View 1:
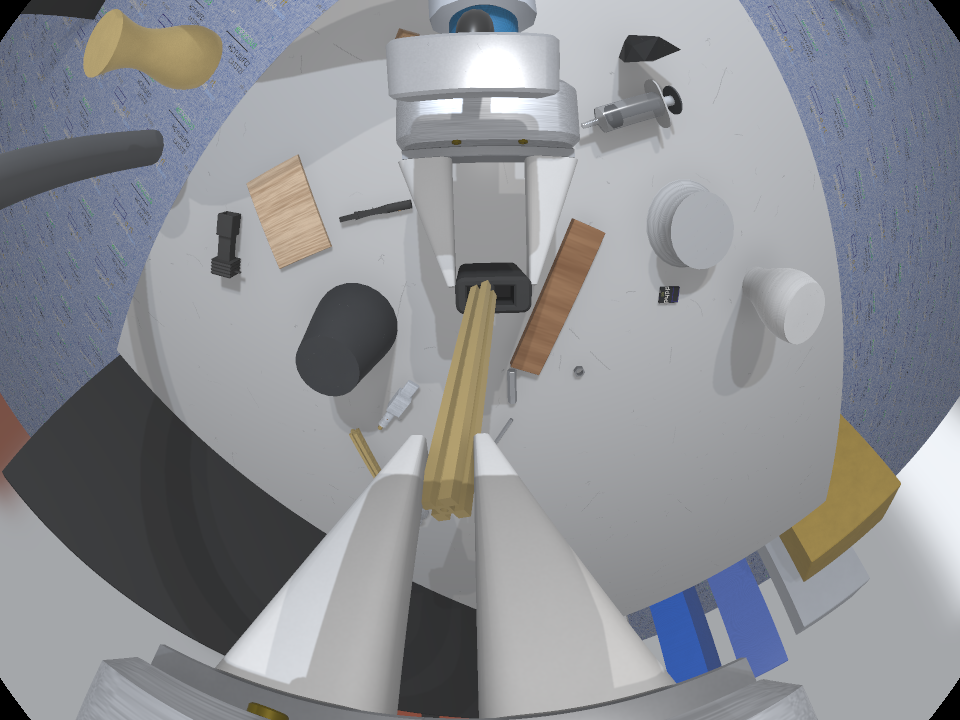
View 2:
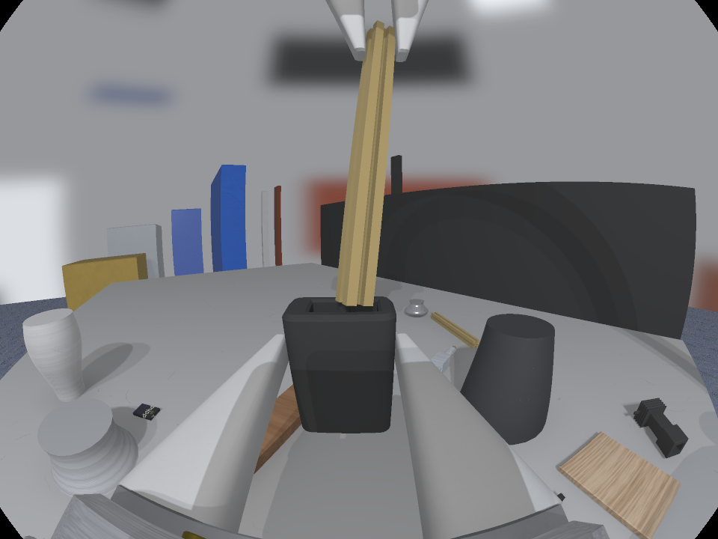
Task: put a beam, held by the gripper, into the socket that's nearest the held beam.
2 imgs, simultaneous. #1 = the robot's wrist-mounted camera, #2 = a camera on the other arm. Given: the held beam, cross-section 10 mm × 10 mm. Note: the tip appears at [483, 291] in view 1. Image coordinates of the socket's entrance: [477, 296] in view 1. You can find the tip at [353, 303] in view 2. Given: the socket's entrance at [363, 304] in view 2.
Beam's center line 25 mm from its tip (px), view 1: [479, 315]
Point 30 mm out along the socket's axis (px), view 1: [478, 311]
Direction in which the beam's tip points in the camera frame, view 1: [0.09, -0.59, 0.80]
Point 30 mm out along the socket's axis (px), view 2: [362, 221]
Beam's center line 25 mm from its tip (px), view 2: [360, 232]
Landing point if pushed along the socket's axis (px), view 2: [353, 308]
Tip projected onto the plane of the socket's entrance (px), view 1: [483, 290]
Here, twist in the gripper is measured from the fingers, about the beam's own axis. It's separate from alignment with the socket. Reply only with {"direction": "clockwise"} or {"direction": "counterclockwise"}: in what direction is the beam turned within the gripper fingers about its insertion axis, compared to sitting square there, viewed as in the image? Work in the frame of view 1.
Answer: {"direction": "counterclockwise"}
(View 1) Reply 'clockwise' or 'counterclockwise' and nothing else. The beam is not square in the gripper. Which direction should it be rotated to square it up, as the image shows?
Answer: clockwise
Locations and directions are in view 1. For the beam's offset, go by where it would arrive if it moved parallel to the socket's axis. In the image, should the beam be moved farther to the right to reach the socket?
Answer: No
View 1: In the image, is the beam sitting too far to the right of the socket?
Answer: Yes
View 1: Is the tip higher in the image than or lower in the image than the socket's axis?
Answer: Higher
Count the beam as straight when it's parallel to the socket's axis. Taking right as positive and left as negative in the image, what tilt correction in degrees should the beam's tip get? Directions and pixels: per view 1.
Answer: -6°
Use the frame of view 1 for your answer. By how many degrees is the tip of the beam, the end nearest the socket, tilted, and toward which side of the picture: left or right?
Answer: 6° to the right
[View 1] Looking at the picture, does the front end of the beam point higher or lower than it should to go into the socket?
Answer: higher
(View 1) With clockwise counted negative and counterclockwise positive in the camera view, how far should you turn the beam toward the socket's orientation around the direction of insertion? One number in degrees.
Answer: -26°
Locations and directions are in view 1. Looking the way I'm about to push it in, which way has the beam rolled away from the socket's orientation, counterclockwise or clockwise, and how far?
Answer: Counterclockwise, 26°.
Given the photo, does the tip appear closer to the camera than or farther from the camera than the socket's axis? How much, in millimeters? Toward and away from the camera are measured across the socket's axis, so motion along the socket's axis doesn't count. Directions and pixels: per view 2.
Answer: 3 mm closer
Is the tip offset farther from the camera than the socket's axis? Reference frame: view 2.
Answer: No
